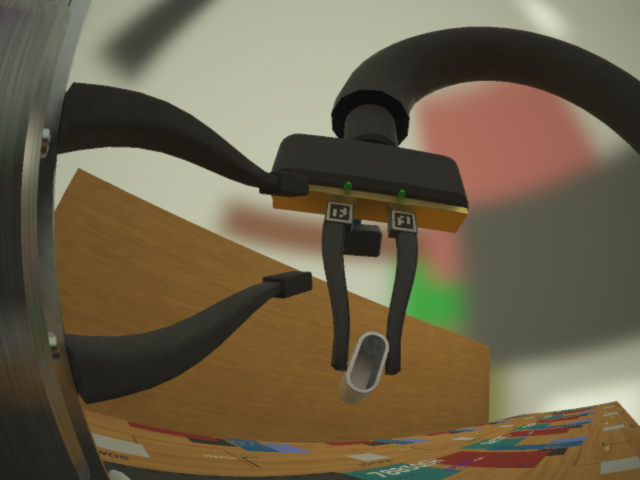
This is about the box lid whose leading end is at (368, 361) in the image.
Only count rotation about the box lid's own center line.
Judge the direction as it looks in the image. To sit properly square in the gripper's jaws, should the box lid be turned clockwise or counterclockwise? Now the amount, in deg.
counterclockwise, 15 degrees
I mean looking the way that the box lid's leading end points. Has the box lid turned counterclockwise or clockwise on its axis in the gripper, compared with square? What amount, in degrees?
counterclockwise, 15 degrees
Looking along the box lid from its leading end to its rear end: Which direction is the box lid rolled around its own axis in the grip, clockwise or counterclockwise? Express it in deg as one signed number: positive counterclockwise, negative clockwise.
-15
